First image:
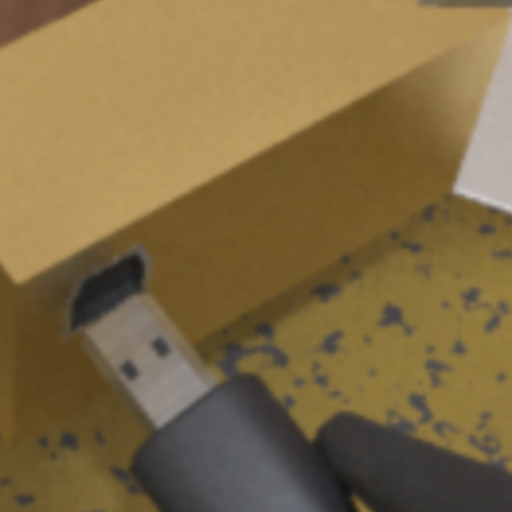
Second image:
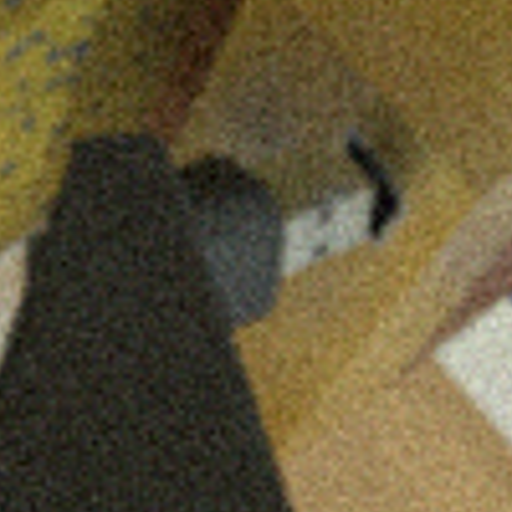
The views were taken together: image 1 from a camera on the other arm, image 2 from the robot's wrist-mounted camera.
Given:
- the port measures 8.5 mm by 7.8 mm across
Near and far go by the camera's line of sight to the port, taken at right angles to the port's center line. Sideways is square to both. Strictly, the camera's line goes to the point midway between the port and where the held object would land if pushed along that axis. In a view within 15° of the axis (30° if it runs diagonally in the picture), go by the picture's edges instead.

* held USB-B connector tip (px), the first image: (116, 320)
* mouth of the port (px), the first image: (108, 289)
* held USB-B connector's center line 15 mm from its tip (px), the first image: (213, 448)
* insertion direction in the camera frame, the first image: [-0.55, -0.64, 0.54]
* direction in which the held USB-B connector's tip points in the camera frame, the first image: [-0.55, -0.71, 0.44]
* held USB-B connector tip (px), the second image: (343, 193)
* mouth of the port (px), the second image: (362, 192)
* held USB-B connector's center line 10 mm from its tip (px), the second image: (259, 227)
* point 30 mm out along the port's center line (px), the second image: (119, 336)
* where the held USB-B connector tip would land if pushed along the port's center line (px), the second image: (364, 180)
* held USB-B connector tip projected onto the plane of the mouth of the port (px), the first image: (96, 298)
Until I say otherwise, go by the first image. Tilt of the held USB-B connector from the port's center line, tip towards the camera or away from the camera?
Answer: towards
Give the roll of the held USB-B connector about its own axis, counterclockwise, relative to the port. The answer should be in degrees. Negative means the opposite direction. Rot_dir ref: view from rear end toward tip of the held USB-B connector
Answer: 23
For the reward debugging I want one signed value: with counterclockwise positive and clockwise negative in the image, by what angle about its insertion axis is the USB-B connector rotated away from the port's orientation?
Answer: 23°
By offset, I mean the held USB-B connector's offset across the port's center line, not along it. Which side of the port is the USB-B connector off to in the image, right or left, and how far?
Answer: Left, 1 mm
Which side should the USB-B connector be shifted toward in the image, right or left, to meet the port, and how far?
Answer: Right, 1 mm
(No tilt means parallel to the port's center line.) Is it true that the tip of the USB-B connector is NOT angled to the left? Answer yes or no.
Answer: yes
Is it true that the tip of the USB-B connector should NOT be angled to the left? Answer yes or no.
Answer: no
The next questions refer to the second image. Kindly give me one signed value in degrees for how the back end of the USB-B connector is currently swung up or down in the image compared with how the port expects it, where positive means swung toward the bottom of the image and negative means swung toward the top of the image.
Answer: -7°
